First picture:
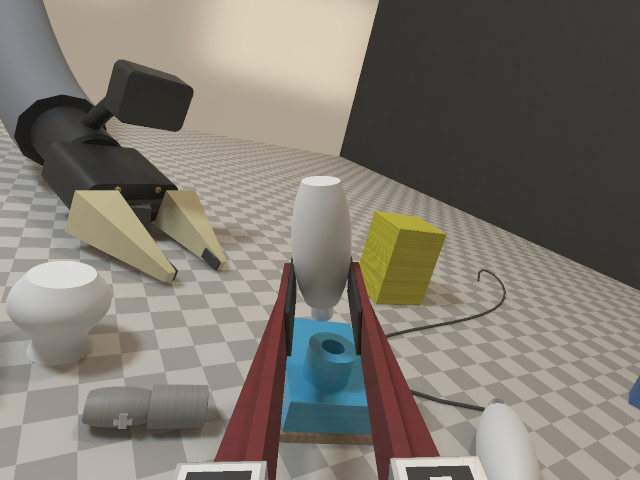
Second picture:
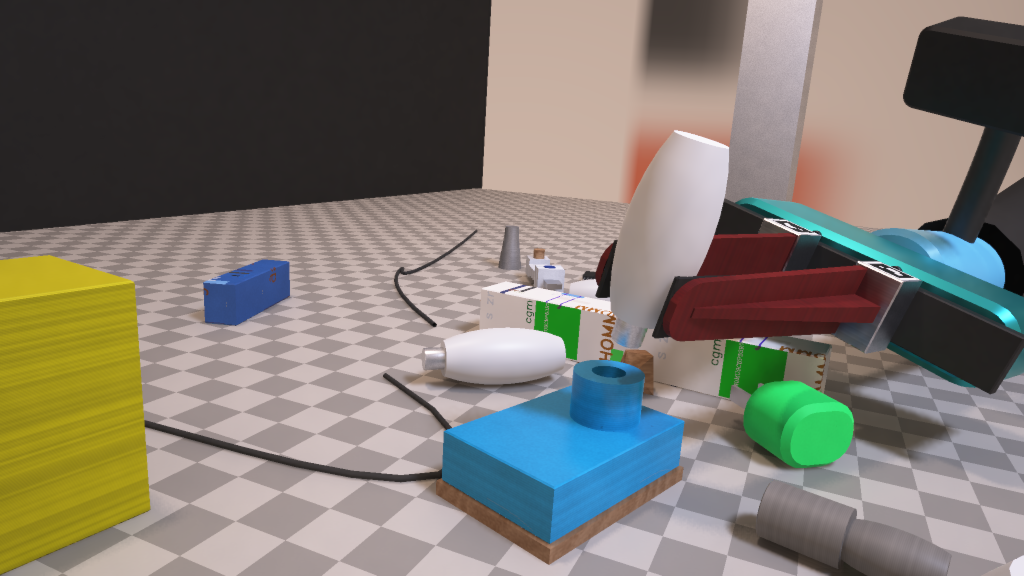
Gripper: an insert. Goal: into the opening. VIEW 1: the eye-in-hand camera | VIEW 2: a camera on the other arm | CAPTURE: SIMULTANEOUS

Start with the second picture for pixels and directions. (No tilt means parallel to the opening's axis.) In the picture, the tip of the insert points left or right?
left

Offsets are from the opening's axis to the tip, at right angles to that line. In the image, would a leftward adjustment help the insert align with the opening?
Yes

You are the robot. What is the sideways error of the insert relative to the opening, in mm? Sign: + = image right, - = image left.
+4.2 mm

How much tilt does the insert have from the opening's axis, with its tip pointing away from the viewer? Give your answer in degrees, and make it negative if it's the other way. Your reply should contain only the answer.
6.9

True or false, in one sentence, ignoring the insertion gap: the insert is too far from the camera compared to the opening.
False, it is not too far from the camera.

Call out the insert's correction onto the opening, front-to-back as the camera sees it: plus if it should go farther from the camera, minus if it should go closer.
+7.6 mm
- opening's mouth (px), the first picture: (333, 346)
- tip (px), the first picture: (322, 315)
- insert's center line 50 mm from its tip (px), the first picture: (321, 209)
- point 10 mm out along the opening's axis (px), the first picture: (338, 328)
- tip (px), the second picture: (625, 340)
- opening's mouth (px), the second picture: (608, 371)
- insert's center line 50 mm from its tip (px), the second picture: (685, 182)
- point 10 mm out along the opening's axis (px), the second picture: (611, 341)
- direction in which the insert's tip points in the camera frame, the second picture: [-0.26, 0.89, 0.37]
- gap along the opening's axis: 12.9 mm
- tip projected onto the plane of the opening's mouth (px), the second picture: (621, 381)
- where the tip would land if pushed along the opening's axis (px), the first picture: (315, 339)

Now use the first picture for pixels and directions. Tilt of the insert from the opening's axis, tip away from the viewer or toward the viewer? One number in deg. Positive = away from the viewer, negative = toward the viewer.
6.7

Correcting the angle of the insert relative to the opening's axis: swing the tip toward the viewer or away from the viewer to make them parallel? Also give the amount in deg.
toward, 6.7°
